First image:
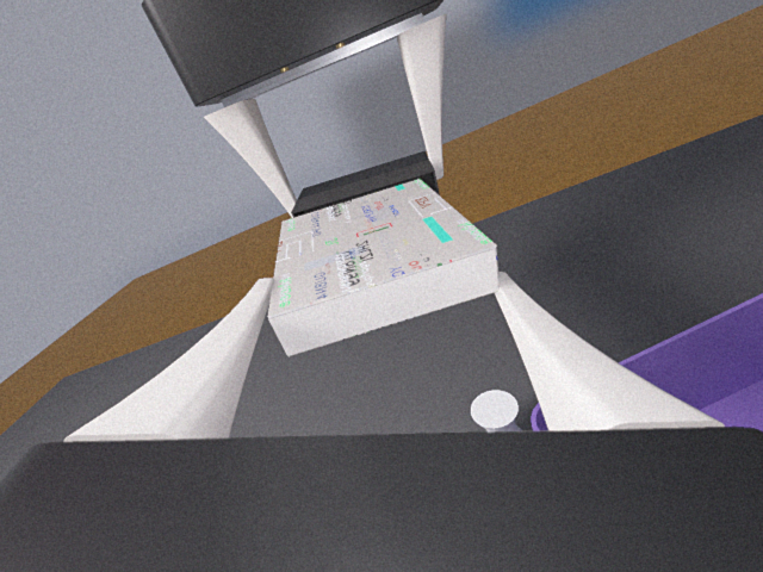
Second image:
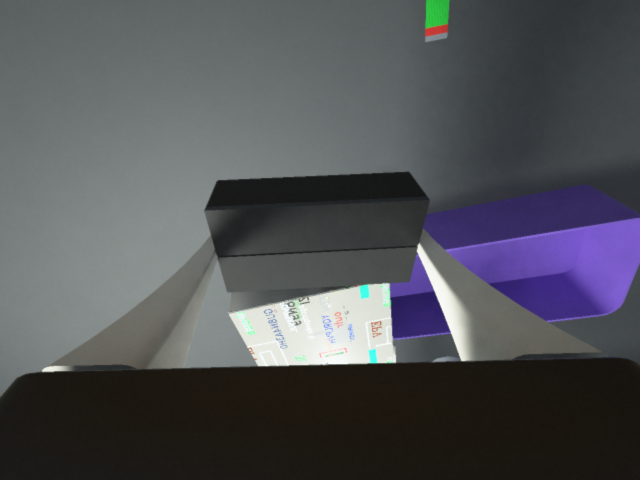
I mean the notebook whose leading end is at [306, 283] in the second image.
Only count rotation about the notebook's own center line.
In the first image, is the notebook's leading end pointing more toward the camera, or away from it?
Away
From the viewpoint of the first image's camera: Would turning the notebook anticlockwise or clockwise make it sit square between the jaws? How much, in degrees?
13 deg clockwise
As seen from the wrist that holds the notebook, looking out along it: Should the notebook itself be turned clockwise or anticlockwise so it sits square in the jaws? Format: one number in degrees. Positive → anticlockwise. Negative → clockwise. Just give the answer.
-13
